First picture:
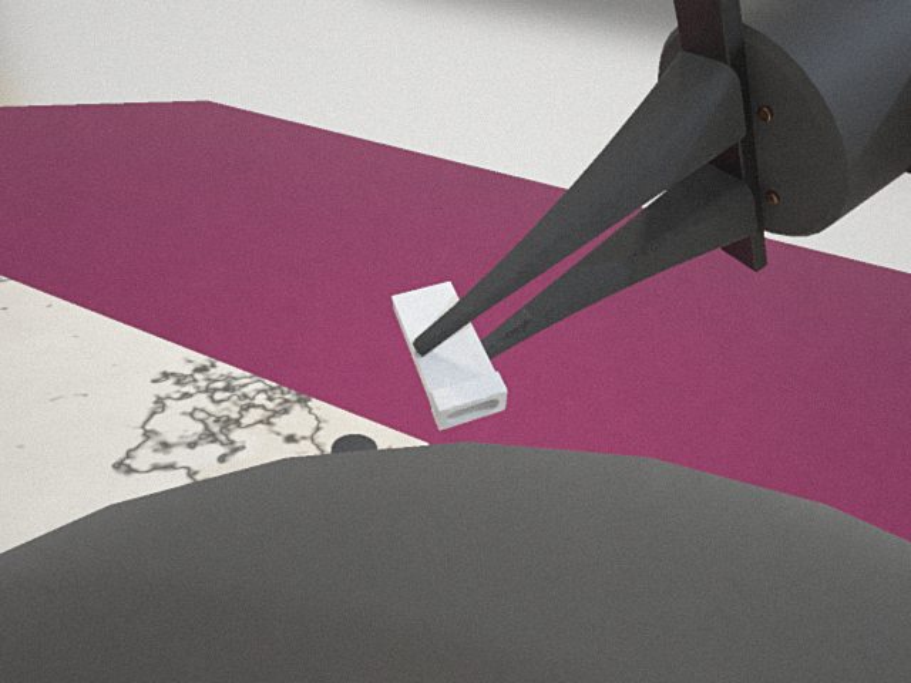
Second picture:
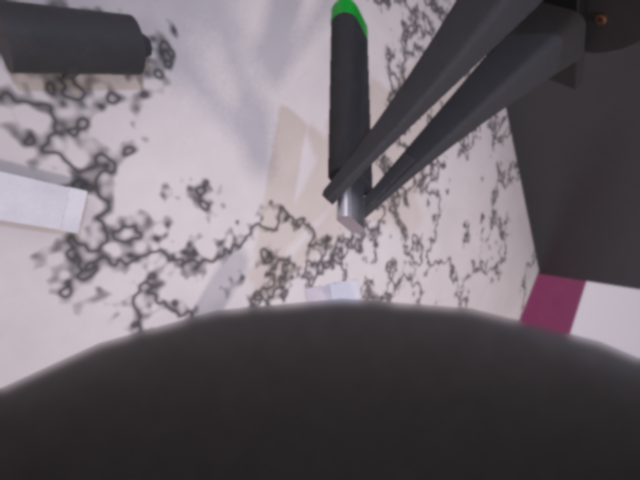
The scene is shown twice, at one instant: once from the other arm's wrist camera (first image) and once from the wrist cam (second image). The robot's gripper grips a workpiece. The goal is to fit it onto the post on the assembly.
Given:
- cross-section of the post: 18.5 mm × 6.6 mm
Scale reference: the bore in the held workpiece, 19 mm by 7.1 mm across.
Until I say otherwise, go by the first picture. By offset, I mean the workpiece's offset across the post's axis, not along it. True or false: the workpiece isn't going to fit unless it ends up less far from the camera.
True
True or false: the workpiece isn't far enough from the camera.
False
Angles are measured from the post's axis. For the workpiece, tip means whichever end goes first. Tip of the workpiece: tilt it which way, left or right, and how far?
21° to the left
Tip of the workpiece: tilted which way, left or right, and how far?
21° to the right
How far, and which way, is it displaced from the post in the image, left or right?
2 mm right
